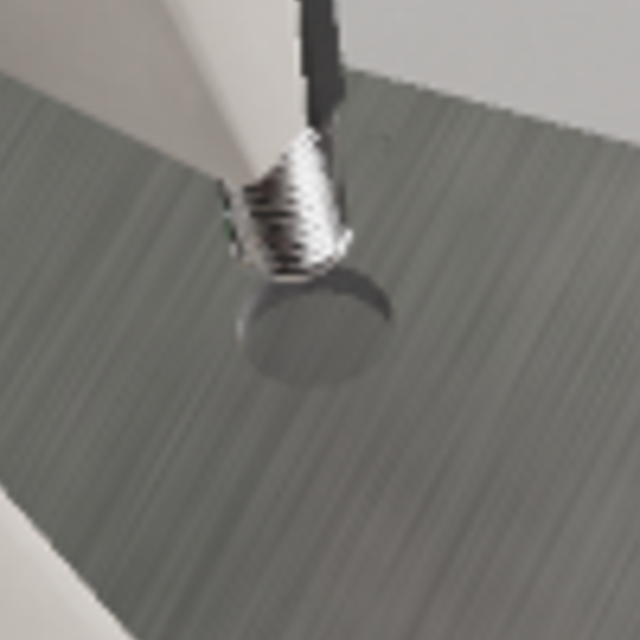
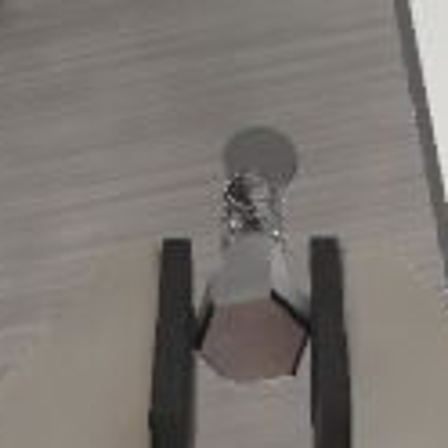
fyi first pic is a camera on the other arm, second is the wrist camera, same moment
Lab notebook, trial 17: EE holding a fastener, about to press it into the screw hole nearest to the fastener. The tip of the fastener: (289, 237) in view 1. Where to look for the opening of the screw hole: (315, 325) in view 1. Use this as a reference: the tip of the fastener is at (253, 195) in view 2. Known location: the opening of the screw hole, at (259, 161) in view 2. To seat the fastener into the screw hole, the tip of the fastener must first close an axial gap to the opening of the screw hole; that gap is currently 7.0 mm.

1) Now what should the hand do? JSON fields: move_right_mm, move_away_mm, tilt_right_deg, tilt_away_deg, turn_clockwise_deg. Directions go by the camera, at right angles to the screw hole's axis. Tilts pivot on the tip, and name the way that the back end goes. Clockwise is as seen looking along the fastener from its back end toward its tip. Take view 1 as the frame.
{"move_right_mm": 0.5, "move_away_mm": 0.3, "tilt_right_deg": 0, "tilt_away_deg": 0, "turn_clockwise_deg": 0}

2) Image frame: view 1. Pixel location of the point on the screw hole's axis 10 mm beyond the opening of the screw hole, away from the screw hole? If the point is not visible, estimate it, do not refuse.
(295, 188)

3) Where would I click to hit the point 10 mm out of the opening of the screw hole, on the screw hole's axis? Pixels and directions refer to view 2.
(260, 214)

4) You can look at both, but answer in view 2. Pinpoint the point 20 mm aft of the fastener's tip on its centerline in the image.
(253, 314)

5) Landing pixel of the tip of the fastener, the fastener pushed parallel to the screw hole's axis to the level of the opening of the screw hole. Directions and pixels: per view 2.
(253, 159)

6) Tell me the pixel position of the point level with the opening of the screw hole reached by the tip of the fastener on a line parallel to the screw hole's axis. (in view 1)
(303, 332)
